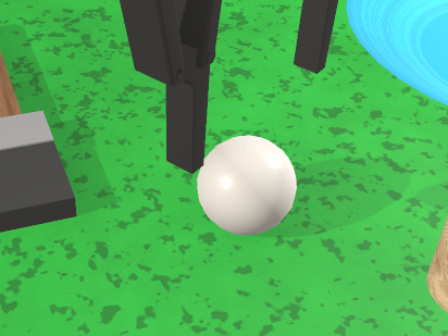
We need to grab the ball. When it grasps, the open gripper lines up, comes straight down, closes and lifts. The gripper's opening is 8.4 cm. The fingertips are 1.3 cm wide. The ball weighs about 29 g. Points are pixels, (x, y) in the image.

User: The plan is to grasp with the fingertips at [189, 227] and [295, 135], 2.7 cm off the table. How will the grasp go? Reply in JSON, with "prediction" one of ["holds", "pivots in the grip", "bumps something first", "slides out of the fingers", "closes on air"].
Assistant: {"prediction": "holds"}
